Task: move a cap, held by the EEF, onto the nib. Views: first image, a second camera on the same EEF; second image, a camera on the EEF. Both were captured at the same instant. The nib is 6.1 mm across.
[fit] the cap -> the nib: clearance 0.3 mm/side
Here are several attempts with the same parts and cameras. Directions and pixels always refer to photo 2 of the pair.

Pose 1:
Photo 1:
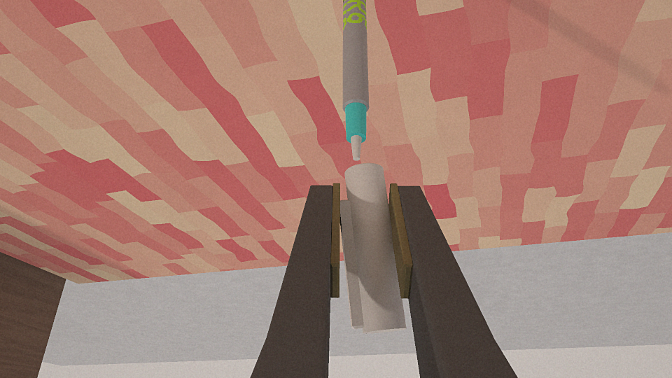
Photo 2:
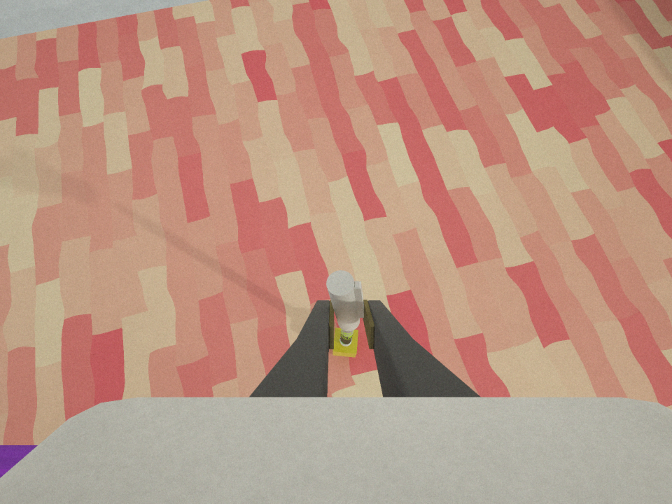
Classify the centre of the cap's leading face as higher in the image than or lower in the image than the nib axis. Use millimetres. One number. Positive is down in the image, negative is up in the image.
7.9
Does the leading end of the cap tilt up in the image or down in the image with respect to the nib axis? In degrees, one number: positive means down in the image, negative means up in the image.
8
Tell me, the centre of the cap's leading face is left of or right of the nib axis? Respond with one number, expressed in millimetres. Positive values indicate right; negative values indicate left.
-1.5

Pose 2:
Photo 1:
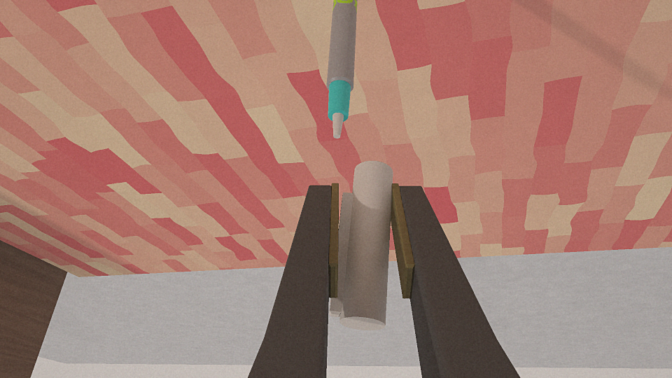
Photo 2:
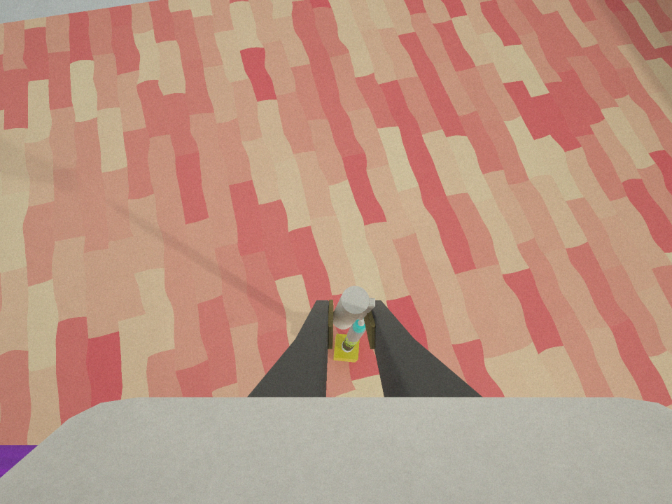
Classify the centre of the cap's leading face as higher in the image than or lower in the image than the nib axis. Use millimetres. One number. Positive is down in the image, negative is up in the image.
1.1
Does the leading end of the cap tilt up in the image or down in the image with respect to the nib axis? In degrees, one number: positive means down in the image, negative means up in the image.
-1
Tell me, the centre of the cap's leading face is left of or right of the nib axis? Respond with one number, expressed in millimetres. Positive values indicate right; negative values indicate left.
-9.7

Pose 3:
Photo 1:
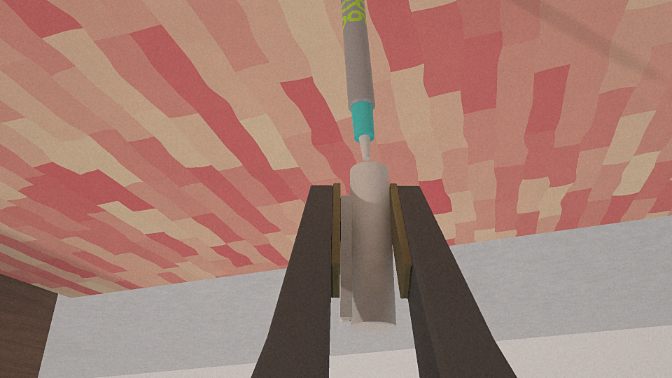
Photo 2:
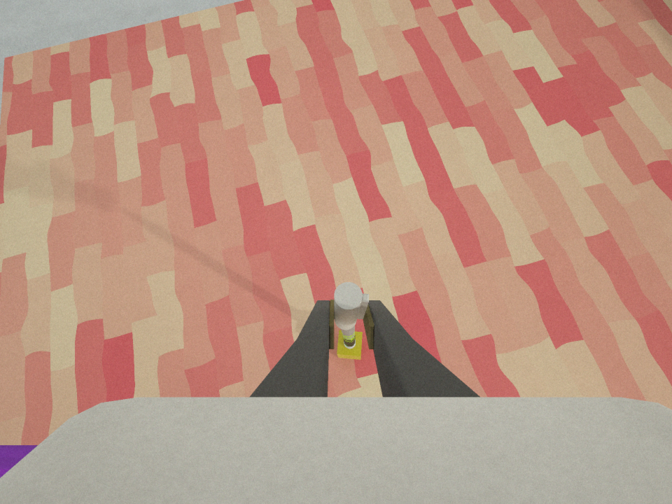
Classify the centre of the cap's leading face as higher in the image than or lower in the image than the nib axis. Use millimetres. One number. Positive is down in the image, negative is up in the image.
5.4
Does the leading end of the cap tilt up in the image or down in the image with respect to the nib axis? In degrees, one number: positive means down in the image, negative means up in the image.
0
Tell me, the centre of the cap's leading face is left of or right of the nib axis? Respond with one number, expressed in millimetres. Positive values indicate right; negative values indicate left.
0.1

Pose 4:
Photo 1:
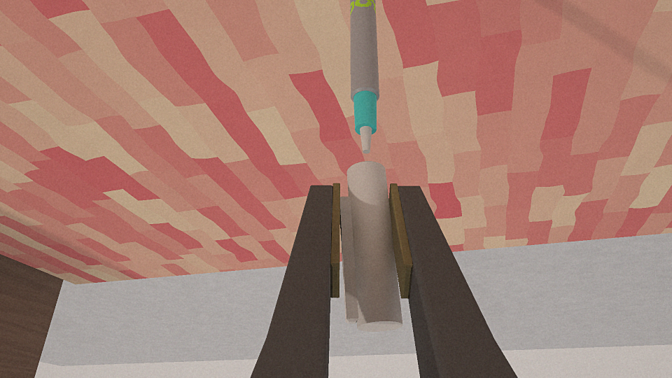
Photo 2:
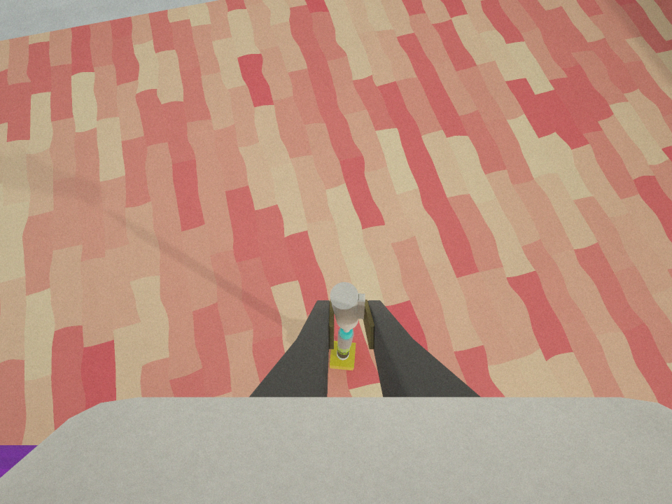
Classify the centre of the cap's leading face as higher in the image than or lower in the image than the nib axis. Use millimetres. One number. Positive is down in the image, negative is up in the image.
-2.4
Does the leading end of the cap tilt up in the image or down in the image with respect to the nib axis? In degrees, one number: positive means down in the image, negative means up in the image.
0
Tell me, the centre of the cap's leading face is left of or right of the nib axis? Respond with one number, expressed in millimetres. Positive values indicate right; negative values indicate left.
0.1

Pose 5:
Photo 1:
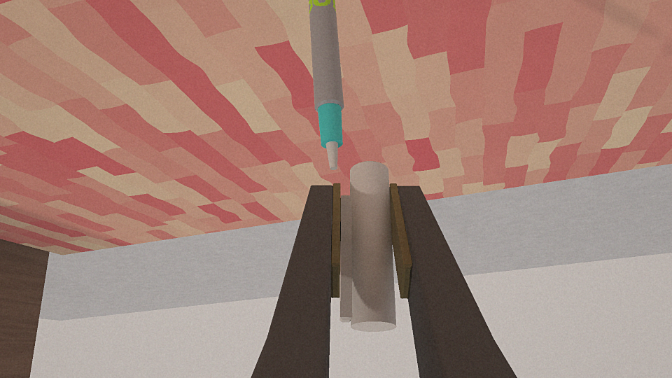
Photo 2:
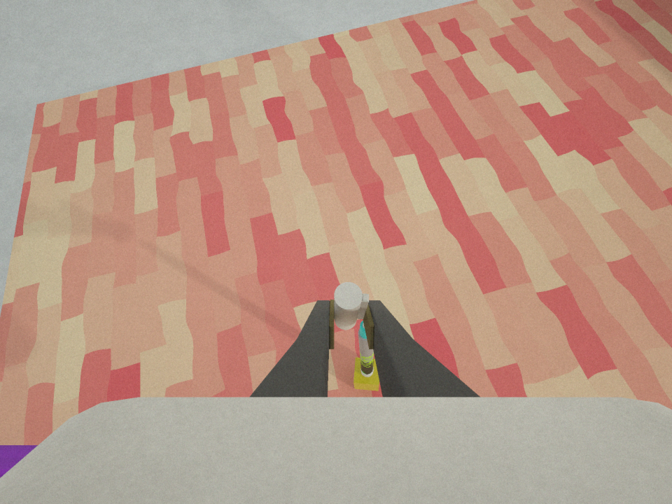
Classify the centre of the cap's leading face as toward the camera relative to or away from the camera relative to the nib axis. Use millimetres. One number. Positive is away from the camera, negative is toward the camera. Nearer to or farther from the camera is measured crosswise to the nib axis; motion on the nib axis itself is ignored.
1.2
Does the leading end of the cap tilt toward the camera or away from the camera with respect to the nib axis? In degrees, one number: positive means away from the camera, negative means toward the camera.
8
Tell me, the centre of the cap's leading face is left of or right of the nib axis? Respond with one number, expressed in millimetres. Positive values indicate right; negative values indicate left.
-8.6

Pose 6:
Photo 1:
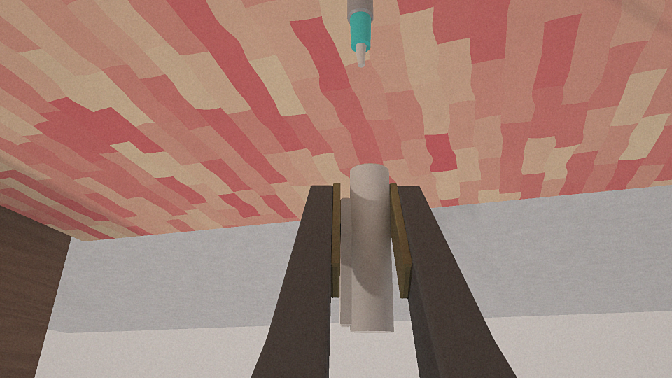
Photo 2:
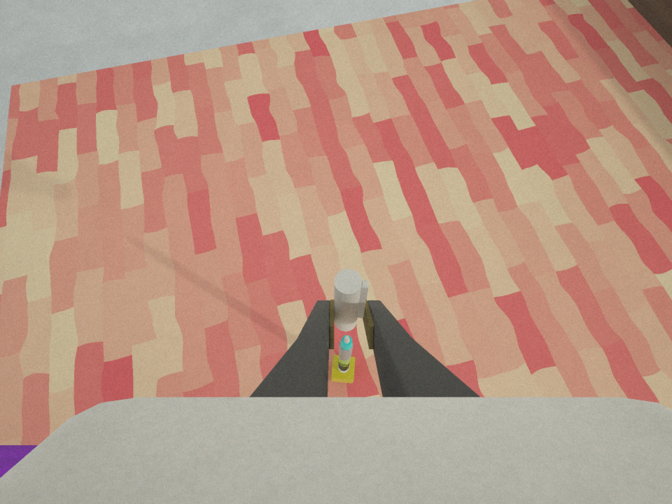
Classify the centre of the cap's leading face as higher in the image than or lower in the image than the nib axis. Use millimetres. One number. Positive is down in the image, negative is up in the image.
0.0
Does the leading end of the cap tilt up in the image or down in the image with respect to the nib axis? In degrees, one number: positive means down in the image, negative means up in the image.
6
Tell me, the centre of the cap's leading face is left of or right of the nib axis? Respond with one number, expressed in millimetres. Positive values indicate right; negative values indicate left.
-1.5
